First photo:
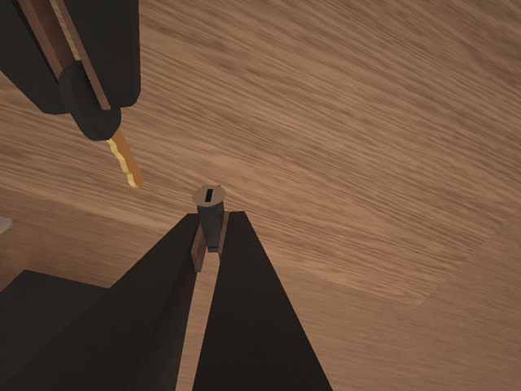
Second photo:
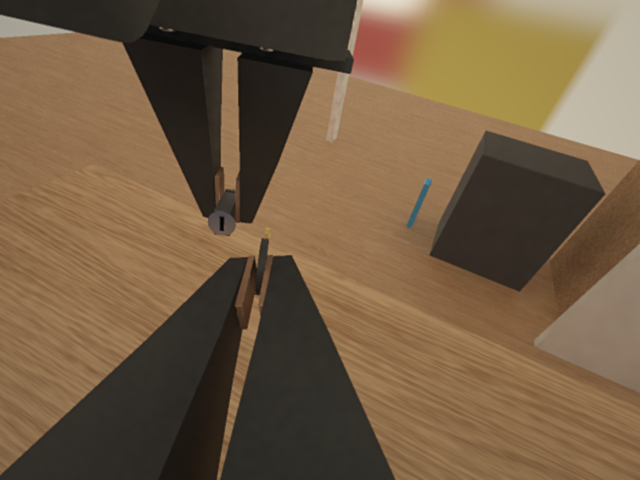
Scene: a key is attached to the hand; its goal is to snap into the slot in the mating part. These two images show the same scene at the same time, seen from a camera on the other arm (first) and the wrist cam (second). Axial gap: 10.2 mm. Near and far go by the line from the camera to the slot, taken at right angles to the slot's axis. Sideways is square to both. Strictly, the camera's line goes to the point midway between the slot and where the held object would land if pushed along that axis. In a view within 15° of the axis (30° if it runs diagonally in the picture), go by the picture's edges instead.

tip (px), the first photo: (139, 186)
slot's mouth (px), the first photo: (209, 195)
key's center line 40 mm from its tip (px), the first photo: (81, 75)
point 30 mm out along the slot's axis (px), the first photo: (195, 127)
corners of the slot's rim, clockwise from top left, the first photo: (207, 189), (213, 188), (210, 201), (204, 202)
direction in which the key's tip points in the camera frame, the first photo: [0.07, 0.72, 0.69]
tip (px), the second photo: (267, 230)
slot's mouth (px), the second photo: (221, 223)
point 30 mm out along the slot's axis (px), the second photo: (205, 257)
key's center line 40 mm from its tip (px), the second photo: (260, 276)
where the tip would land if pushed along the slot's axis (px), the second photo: (269, 221)
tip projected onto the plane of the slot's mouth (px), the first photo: (147, 206)

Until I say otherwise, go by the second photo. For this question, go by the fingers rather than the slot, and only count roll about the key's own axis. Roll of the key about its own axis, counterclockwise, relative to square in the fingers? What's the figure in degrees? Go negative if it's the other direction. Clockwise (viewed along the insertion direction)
-11

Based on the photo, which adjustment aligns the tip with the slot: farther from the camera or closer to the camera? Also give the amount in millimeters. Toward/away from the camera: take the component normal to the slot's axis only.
farther, 11 mm

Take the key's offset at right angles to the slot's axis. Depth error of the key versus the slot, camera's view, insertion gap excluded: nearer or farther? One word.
nearer

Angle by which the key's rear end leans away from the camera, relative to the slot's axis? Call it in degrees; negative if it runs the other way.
-5

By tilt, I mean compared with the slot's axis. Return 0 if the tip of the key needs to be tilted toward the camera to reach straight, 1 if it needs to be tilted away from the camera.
0

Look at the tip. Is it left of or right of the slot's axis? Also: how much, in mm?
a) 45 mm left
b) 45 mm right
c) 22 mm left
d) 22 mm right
d

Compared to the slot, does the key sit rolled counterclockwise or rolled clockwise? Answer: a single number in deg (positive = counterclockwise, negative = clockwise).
1

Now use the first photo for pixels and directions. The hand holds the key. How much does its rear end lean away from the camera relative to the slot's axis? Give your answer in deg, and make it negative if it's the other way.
-4
